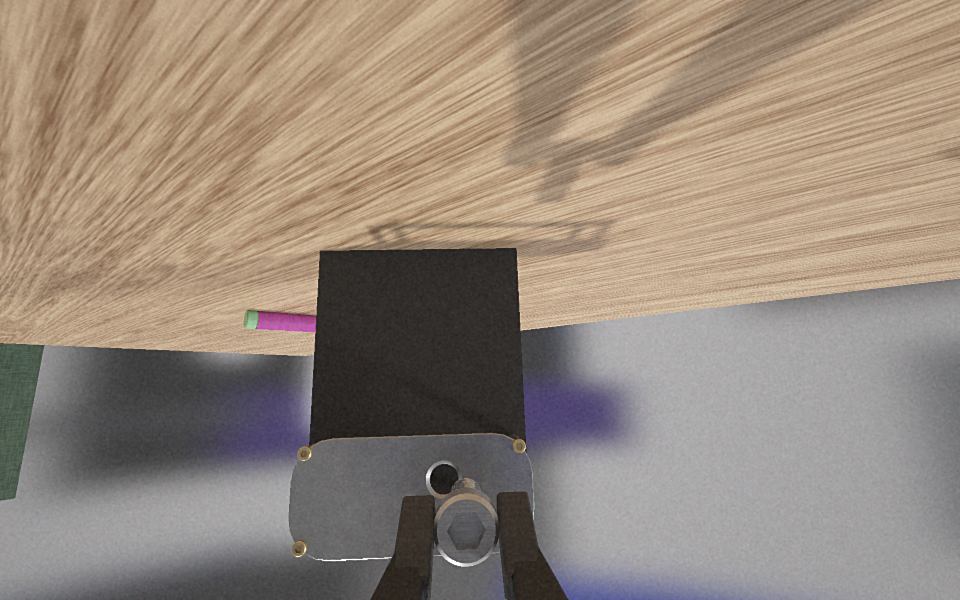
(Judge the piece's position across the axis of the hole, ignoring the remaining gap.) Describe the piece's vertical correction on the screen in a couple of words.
Move it up
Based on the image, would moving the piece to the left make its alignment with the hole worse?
No
